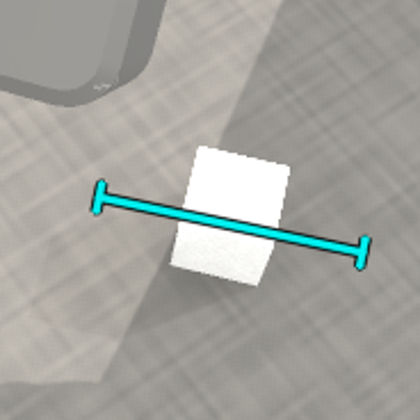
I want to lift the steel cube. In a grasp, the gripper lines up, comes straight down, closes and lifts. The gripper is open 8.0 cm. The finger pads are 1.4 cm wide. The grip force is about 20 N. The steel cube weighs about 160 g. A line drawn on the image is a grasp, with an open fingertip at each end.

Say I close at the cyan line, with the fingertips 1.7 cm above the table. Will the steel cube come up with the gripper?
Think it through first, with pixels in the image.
Open fingertips: (99, 197) and (362, 252)
Way in: clear.
The fingers overlap it by 1.1 cm from their tips.
Width at the pads: 2.7 cm
Once gripped, the pads press on it head-on.
Weight: about 160 g
Center of mass: (228, 217), 0.4 cm horizontally from the middle of where it's gripped
The pads can hold that.
Answer: Yes
